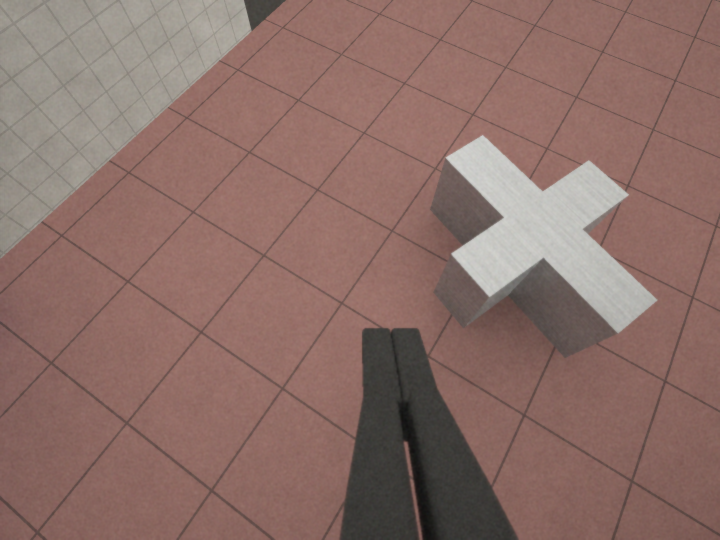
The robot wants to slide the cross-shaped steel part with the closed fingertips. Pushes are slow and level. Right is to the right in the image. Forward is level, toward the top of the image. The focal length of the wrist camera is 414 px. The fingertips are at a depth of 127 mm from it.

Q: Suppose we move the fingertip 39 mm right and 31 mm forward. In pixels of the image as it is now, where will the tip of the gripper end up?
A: [504, 255]

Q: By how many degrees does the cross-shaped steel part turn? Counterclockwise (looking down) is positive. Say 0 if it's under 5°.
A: 0
